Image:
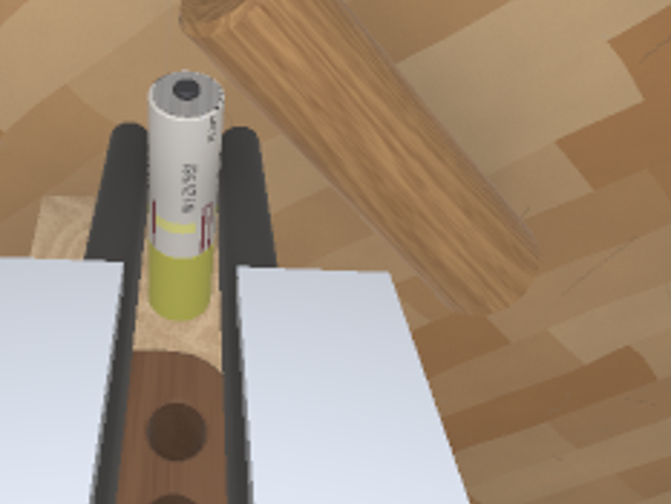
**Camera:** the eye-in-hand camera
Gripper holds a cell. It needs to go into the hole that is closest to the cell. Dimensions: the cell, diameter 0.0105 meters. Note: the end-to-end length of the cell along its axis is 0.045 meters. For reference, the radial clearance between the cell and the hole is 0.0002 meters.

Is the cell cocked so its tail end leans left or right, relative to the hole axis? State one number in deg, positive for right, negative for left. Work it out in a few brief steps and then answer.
Leading end at (179, 295)
30 mm back along its center line: (183, 166)
If it were straight, that would be at (183, 166)
The difference has a component of 0.0 px left
At about 6.84 px/mm, that's 0.0 / 6.84 = 0.0 mm
Its tail end leans asin(0.0 / 30) = 0° that way
Answer: 0
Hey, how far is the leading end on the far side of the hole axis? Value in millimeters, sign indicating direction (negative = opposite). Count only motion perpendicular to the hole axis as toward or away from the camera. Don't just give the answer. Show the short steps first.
Leading end at (179, 295), hole at (176, 429)
Gap along the axis ≈ 32.2 mm
Pushed straight in, it lands at (175, 403)
Its miss has a component of 26.5 px to the far side
Scale that way ≈ 5.17 px/mm
Offset = 26.5 / 5.17 = 5.1 mm
Answer: +5.1
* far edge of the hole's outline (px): (177, 401)
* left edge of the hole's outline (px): (147, 428)
